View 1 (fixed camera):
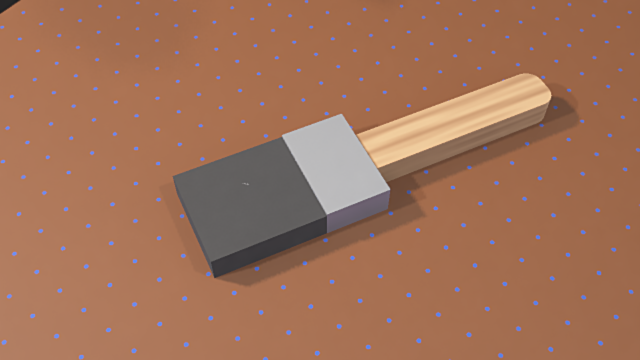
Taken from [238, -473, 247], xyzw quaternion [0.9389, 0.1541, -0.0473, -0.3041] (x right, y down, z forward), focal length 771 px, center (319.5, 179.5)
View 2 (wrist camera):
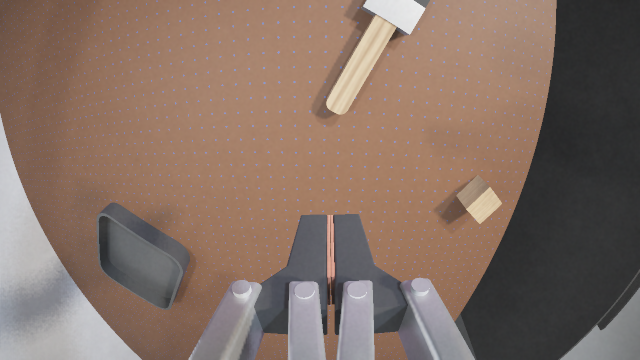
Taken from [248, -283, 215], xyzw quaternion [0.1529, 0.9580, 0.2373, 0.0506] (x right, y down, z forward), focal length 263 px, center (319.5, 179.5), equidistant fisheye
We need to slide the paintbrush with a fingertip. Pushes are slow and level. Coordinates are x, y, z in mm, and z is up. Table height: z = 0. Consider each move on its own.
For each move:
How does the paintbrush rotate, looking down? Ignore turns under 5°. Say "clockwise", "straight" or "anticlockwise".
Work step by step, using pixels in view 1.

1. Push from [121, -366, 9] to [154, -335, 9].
Center of mass: [351, 165]
Path: [99, 256] to [220, 210]
The line of the push goes through the center of mass.
That leaves almost no lever to turn it.
Answer: straight

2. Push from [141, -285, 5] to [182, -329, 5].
Center of mass: [351, 165]
Path: [239, 112] to [296, 224]
Looking along the push, its line passes 30 mm right of the center of mass.
Pushing on the right turns it counterclockwise.
Answer: anticlockwise

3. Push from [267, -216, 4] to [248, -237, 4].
Center of mass: [351, 165]
Path: [568, 69] to [517, 93]
The line of the push goes through the center of mass.
That leaves almost no lever to turn it.
Answer: straight
